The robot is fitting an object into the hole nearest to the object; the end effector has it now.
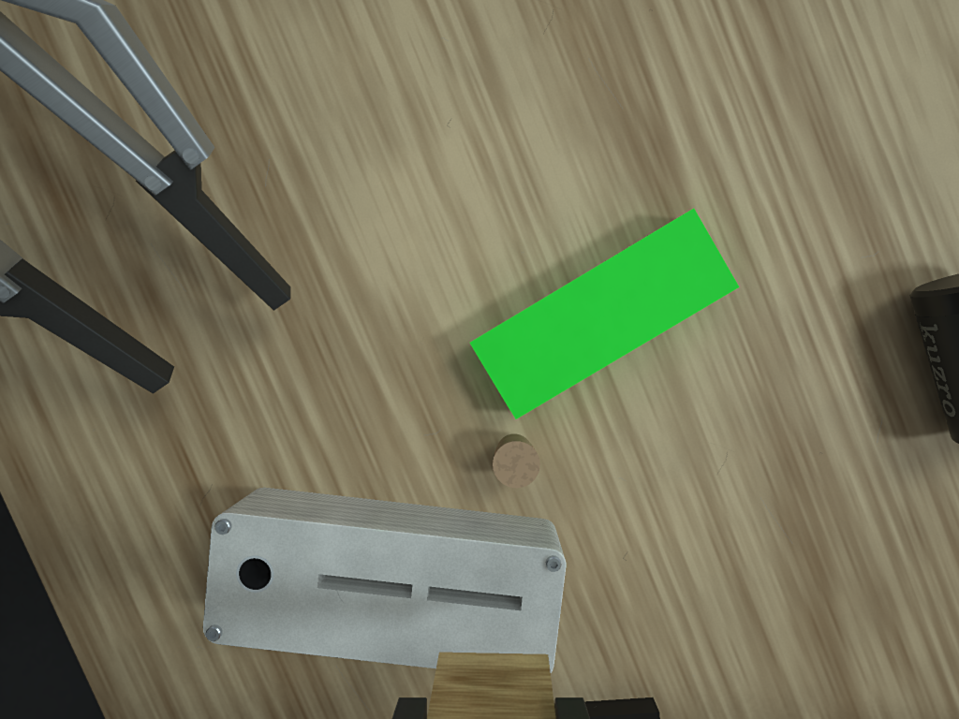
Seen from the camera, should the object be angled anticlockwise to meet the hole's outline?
No
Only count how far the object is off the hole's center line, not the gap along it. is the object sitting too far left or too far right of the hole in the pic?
too far right
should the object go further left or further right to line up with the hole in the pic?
further left
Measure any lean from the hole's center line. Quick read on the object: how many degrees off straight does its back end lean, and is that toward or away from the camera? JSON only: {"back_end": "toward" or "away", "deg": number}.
{"back_end": "away", "deg": 4}
